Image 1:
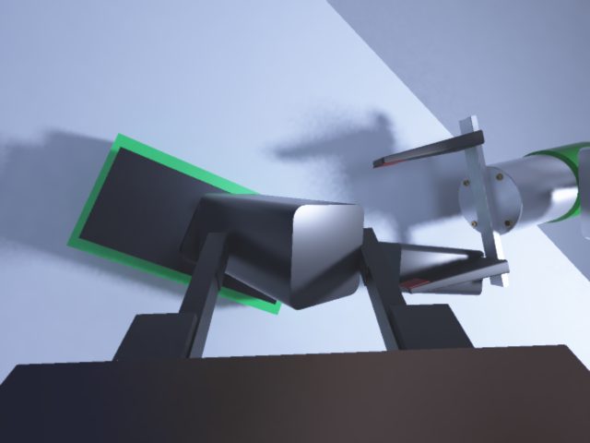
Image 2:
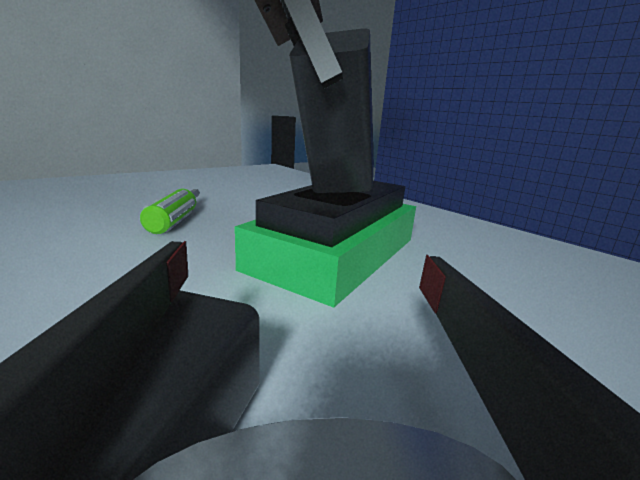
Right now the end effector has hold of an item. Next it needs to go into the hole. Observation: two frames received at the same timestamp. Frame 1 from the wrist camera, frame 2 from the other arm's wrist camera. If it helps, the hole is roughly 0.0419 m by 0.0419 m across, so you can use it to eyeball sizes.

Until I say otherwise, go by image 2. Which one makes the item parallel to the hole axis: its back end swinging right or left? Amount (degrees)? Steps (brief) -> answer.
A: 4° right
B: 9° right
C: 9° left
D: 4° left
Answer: Tip at [344, 175]
50 mm back along its center line: [336, 96]
If it were straight, that would be at [351, 90]
The difference has a component of 14.3 px left
At about 1.78 px/mm, that's 14.3 / 1.78 = 8.0 mm
Its back end leans asin(8.0 / 50) = 9° that way, so its tip points right
So: B
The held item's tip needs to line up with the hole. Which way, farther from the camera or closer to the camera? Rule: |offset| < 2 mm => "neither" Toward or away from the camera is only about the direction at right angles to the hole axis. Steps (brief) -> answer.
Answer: Tip at [344, 175], hole at [333, 195]
Gap along the axis ≈ 14.2 mm
Pushed straight in, it lands at [342, 197]
Its miss has a component of 1.4 px closer to the camera
Scale that way ≈ 0.35 px/mm
Offset = 1.4 / 0.35 = 4.0 mm
So: Farther
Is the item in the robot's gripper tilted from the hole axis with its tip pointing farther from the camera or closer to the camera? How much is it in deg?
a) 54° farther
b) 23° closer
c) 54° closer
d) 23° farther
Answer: d
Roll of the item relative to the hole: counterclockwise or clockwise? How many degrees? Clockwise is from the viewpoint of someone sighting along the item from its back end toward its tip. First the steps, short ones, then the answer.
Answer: Across its tip, its midline runs from [315, 176] to [373, 174]
Matched to the hole, that would run from [319, 170] to [370, 180]
So it's rolled about 23° counterclockwise
So: Counterclockwise, 23°
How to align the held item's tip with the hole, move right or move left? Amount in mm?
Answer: Left, 5.9 mm
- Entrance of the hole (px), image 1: [223, 237]
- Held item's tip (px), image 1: [231, 226]
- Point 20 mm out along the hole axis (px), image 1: [226, 238]
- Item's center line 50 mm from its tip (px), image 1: [286, 242]
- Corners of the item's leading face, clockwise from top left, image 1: [199, 193], [260, 193], [258, 255], [199, 263]
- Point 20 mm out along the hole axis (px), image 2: [335, 164]
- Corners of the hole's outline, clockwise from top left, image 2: [288, 194], [322, 185], [375, 195], [346, 207]
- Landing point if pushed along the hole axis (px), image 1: [229, 226]
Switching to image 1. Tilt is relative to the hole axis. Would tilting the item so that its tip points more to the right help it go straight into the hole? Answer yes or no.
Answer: yes
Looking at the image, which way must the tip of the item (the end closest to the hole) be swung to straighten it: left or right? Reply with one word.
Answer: right
